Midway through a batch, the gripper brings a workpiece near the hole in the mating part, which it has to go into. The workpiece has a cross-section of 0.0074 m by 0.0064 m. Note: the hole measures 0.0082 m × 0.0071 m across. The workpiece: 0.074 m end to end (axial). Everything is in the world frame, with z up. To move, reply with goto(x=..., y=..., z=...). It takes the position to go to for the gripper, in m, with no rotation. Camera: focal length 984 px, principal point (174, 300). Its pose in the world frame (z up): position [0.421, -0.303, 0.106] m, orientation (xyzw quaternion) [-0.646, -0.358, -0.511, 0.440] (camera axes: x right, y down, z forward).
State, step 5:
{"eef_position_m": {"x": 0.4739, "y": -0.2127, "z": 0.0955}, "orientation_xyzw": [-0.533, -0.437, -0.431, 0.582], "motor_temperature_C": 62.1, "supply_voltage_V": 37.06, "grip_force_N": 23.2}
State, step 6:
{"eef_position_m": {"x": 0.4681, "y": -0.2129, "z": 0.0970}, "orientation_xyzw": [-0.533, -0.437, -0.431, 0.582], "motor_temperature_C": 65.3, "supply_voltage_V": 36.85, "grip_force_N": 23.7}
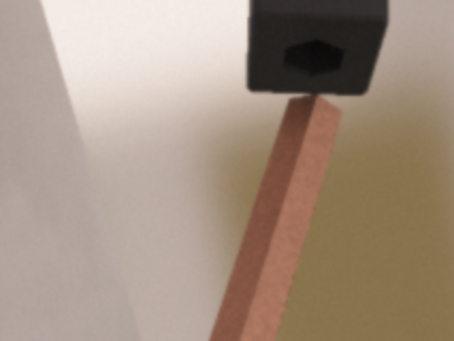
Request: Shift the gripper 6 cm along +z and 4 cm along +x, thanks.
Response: goto(x=0.5081, y=-0.2129, z=0.1570)
